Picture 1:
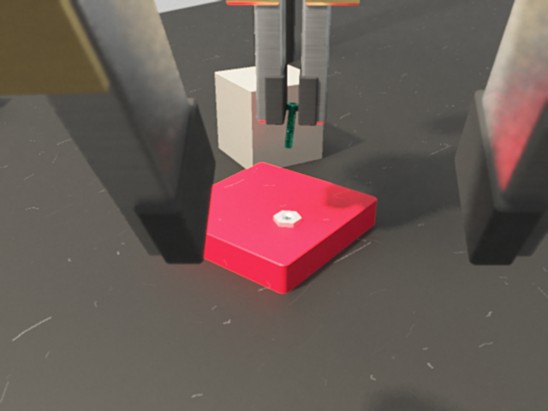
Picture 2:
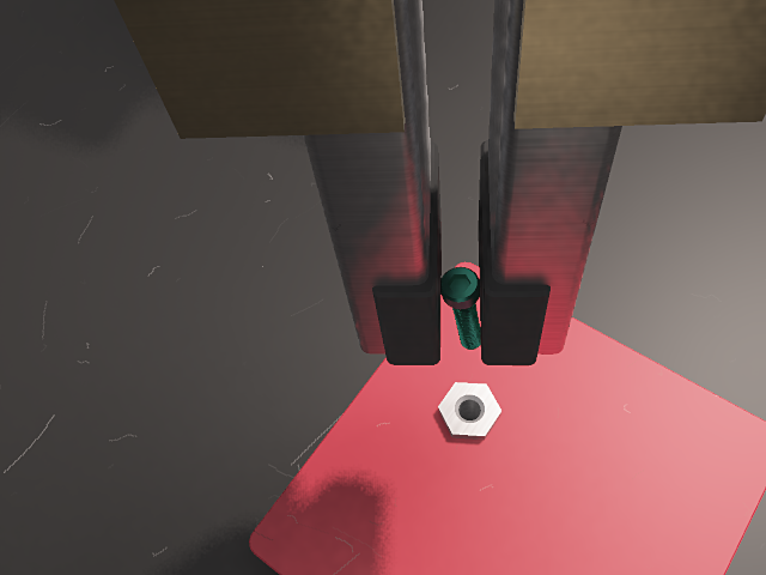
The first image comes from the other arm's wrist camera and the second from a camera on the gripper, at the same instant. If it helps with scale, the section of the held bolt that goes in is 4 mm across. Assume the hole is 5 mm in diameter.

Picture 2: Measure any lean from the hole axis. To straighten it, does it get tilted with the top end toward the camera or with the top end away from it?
Top away

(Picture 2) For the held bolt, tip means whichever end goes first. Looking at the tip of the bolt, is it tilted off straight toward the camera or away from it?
Away

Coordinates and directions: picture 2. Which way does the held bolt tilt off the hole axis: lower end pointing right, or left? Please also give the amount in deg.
5.4° right

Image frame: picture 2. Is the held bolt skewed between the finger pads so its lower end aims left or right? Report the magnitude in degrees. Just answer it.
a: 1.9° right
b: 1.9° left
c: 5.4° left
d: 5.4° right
d

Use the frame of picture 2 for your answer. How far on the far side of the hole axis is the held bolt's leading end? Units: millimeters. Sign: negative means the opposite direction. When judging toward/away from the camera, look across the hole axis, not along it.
-1.1

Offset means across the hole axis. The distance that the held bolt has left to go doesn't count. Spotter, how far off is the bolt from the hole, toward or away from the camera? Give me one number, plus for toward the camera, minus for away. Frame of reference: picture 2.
+1.1 mm

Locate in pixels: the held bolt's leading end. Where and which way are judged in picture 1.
(288, 147)

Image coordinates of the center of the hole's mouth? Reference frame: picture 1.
(287, 216)

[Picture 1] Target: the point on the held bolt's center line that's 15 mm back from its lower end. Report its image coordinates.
(291, 116)

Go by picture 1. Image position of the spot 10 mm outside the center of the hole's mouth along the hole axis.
(287, 198)

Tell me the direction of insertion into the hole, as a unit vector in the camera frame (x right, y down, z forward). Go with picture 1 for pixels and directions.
[0.00, 0.89, 0.46]

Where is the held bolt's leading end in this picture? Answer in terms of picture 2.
(471, 340)

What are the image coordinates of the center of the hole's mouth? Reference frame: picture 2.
(469, 408)

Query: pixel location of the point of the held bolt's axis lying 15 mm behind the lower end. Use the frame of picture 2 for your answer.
(463, 301)

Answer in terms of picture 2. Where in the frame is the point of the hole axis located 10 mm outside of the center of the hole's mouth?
(470, 391)

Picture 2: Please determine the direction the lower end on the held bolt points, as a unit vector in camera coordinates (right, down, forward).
[0.19, 0.47, 0.86]

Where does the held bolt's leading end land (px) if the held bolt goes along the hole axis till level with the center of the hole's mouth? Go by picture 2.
(469, 413)

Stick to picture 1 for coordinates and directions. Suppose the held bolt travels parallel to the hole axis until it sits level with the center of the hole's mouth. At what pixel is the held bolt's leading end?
(287, 215)
